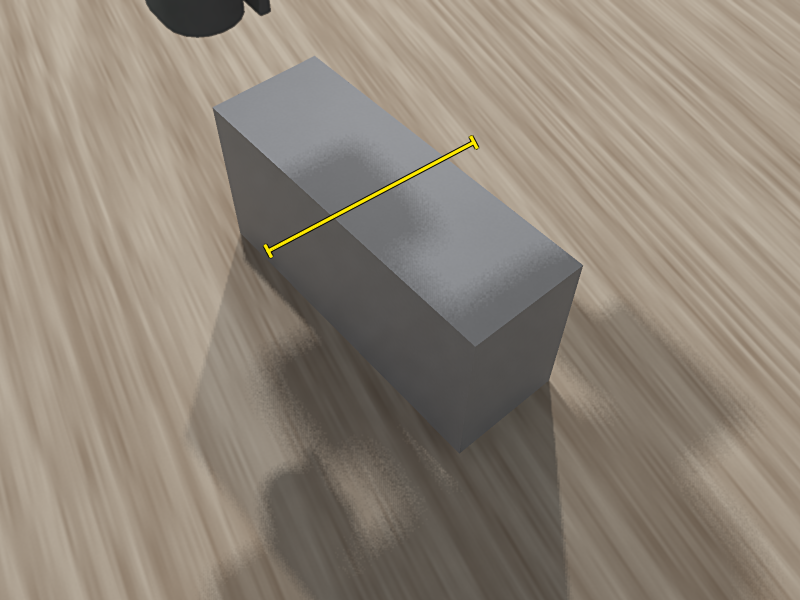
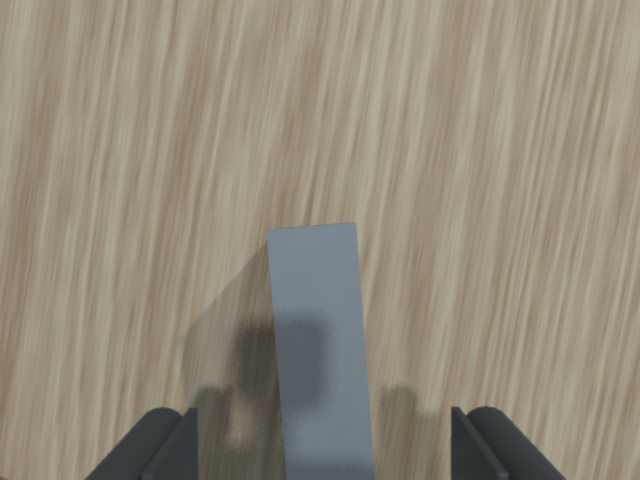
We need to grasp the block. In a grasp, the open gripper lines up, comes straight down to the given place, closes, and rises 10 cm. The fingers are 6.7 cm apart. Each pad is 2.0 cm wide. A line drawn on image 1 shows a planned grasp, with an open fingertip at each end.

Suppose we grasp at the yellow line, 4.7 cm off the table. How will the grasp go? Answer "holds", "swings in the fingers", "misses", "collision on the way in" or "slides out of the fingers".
holds
